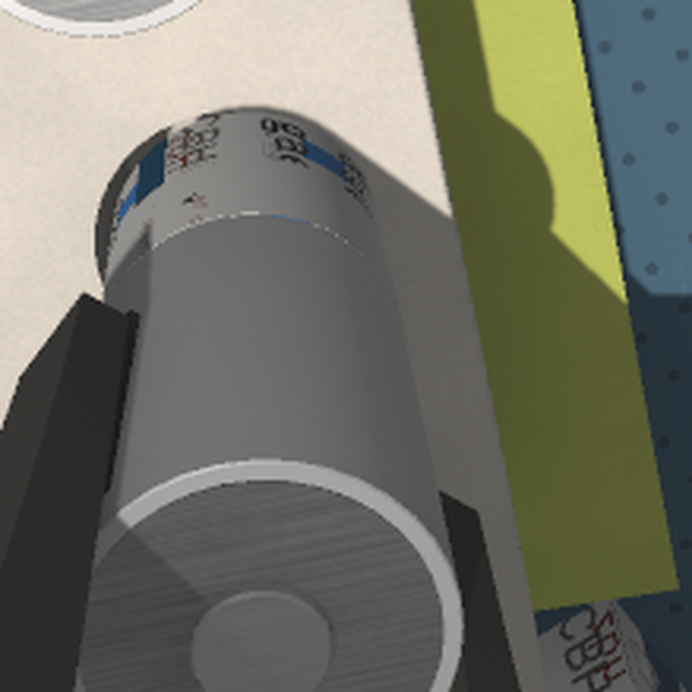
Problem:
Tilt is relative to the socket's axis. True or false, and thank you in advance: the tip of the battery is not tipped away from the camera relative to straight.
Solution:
True
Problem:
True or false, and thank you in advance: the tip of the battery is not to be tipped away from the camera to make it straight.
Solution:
False
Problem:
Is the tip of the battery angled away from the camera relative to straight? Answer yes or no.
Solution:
no
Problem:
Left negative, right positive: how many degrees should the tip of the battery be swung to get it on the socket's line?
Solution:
5°
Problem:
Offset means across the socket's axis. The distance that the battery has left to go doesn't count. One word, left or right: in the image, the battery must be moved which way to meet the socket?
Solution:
left
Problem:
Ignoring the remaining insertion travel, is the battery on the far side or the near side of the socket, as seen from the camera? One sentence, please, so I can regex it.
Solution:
It is on the near side.
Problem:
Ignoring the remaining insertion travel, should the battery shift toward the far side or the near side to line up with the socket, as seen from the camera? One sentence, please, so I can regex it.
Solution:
It should shift toward the far side.
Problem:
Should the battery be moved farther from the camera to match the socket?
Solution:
Yes
